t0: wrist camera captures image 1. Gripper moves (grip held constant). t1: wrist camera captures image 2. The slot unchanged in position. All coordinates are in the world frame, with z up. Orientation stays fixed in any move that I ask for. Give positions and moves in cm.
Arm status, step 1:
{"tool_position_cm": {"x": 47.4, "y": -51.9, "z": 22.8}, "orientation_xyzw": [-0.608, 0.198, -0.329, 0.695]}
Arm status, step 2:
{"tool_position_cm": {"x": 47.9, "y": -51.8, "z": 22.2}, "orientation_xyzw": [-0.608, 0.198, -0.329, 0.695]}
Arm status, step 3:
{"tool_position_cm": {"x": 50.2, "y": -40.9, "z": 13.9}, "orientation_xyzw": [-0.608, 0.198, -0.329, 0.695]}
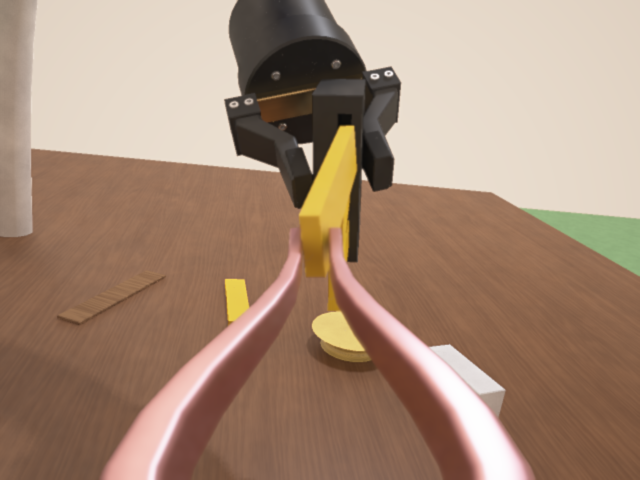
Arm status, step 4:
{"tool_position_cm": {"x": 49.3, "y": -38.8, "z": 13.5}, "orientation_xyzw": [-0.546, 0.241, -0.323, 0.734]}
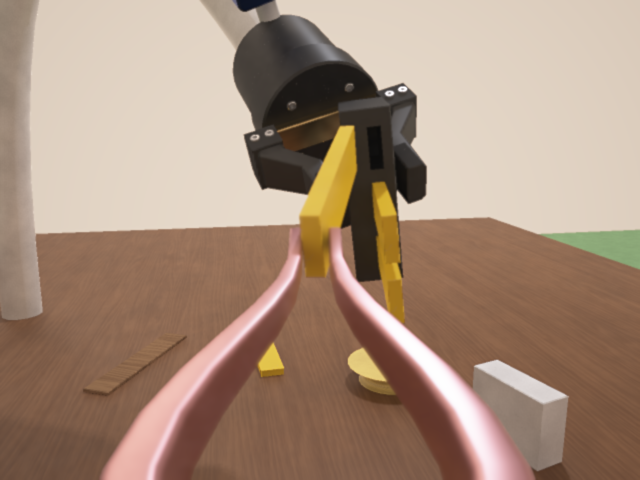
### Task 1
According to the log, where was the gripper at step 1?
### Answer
{"x": 47.4, "y": -51.9, "z": 22.8}
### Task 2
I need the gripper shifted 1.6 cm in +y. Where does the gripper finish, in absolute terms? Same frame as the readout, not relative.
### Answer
{"x": 49.3, "y": -37.2, "z": 13.5}
